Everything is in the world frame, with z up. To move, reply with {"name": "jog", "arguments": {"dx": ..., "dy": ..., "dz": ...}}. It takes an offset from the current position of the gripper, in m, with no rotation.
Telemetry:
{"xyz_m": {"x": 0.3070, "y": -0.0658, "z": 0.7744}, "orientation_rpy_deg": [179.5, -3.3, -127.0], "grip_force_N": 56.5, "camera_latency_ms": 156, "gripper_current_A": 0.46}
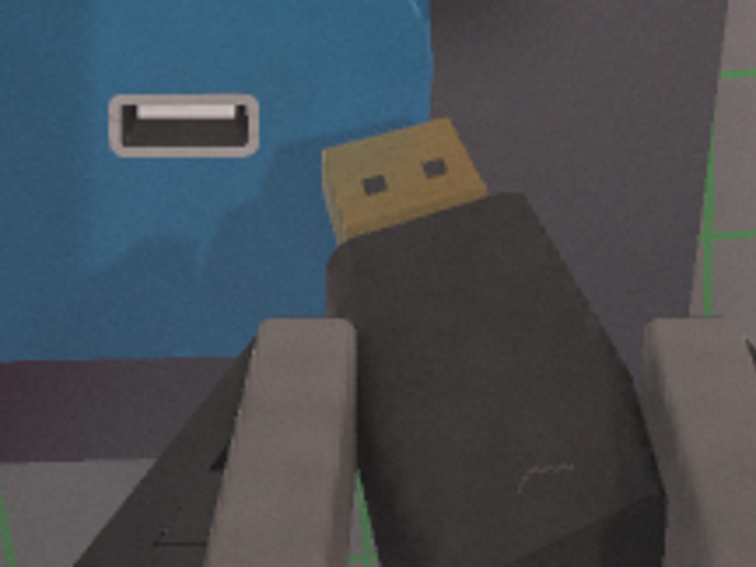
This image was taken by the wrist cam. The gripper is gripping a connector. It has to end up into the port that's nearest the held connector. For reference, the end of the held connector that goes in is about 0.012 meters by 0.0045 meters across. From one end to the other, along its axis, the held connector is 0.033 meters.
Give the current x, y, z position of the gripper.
{"x": 0.3070, "y": -0.0658, "z": 0.7744}
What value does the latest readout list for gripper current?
0.46 A
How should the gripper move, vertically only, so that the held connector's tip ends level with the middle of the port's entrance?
{"name": "jog", "arguments": {"dx": 0.0000, "dy": 0.0000, "dz": -0.0071}}
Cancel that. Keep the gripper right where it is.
{"name": "jog", "arguments": {"dx": 0.0000, "dy": 0.0000, "dz": 0.0000}}
